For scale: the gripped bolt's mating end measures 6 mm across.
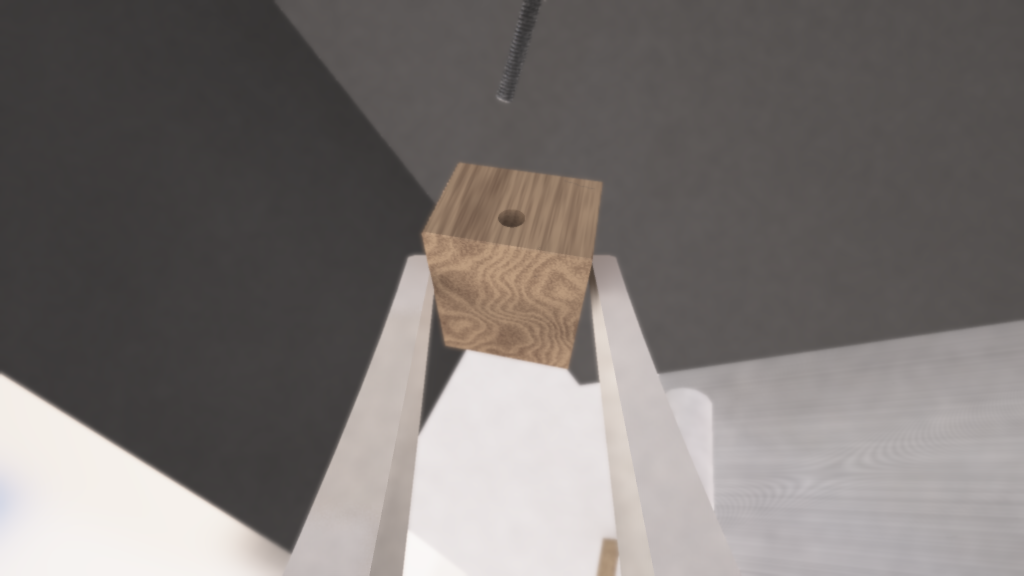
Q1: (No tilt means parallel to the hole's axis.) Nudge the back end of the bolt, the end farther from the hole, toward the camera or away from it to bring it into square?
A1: Toward the camera

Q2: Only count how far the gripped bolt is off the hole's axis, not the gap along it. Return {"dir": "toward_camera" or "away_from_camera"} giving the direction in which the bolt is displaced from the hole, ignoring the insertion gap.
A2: {"dir": "away_from_camera"}

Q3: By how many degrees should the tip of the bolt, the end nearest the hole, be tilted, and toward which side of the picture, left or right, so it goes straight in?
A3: 17° to the right

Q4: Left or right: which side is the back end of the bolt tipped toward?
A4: Right

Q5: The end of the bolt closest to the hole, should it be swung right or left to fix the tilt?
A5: It should be swung right.

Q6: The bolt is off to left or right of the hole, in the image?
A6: Left

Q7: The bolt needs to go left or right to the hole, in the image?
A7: Right

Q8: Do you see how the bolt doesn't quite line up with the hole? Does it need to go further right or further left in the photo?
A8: It needs to go further right.
